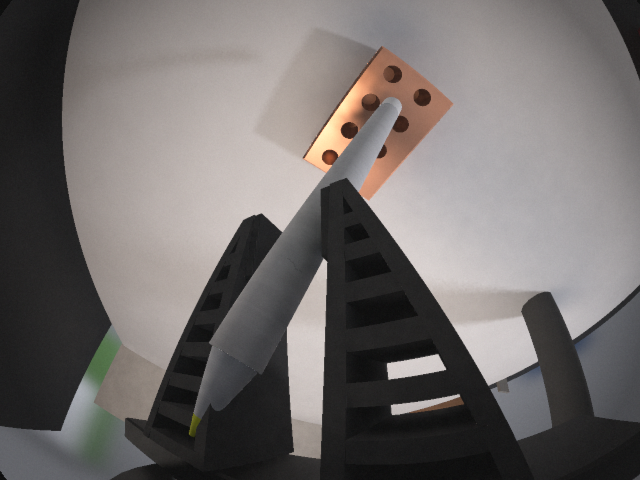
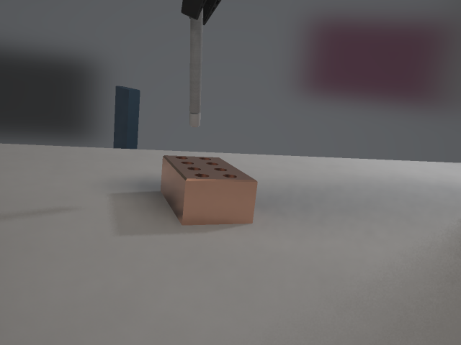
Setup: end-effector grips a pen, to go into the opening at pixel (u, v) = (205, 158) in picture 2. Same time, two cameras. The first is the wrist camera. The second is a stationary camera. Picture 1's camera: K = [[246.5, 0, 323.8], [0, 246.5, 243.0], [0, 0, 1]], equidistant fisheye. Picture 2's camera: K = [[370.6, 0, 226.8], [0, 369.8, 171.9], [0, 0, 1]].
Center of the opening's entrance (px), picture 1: (422, 97)
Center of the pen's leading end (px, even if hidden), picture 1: (392, 105)
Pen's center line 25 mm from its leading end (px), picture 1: (382, 120)
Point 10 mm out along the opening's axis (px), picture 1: (426, 99)
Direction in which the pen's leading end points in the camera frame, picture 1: [0.39, -0.71, 0.59]
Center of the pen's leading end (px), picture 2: (194, 125)
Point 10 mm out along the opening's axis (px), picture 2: (206, 148)
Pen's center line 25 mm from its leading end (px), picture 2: (195, 98)
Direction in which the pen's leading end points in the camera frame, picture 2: [-0.06, 0.85, 0.52]
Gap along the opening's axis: 33.3 mm
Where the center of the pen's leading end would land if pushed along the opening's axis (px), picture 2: (191, 161)
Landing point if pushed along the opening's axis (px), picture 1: (385, 98)
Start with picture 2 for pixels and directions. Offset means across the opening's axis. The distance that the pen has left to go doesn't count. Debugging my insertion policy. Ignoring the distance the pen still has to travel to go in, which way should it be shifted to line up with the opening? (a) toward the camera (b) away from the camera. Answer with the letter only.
b
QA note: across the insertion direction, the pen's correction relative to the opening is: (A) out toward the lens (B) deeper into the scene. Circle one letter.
B
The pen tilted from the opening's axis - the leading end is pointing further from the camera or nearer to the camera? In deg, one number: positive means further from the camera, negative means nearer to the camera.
19
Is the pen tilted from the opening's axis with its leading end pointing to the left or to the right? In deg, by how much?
3° right
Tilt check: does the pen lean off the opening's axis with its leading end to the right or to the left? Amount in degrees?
3° right
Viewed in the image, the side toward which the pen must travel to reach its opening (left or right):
Right
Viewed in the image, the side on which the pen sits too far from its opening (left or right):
Left
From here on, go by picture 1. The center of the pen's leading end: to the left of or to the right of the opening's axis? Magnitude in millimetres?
23.3 mm left
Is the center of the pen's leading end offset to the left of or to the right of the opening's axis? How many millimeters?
23.3 mm left
